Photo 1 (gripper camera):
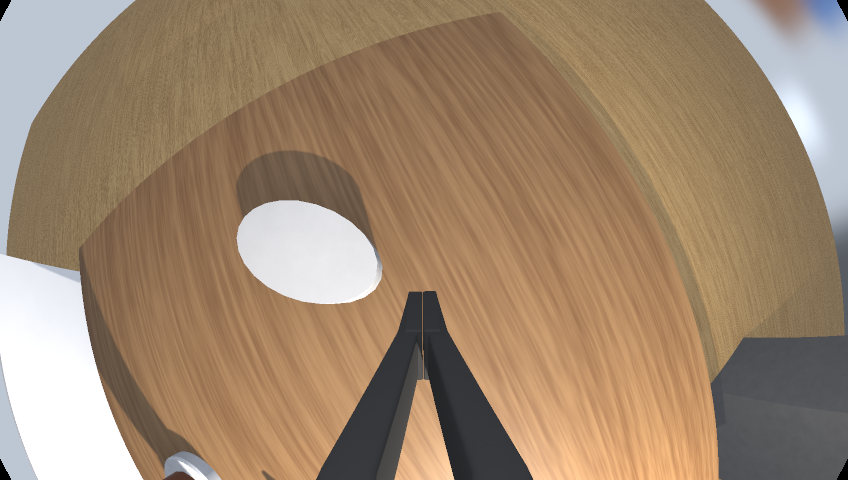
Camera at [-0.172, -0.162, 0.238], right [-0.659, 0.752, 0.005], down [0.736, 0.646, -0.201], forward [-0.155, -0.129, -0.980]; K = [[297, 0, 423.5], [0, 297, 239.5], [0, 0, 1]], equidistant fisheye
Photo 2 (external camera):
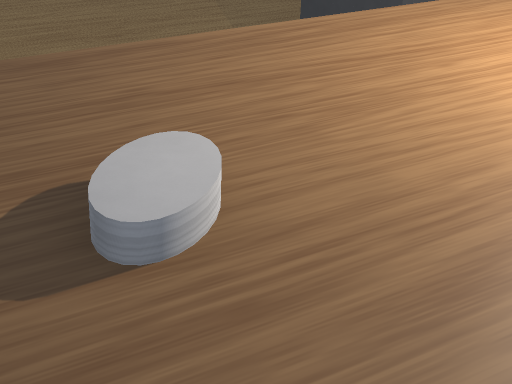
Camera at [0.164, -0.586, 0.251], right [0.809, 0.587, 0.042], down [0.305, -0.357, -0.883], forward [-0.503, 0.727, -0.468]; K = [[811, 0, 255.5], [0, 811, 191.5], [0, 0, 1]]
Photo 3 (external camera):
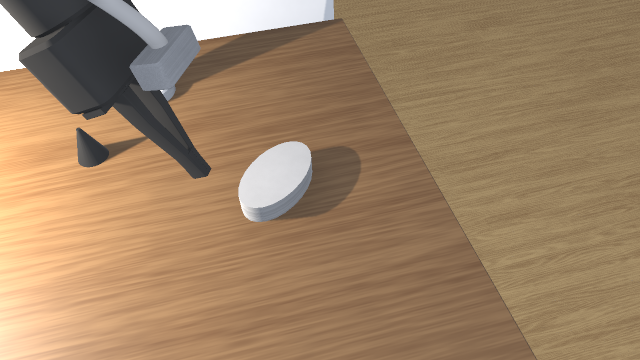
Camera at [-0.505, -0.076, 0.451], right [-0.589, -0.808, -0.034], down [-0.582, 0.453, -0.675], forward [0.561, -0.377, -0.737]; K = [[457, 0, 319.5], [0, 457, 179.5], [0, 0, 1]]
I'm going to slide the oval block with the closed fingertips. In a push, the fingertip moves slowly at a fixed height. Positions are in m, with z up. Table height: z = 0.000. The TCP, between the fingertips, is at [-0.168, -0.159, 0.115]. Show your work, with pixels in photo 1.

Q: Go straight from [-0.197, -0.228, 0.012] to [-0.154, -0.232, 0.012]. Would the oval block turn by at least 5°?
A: Center of mass: [306, 252]
Path: [381, 221] to [341, 257]
Looking along the push, its line passes 0.023 m left of the center of mass.
Pushing on the left turns it clockwise.
Answer: Yes
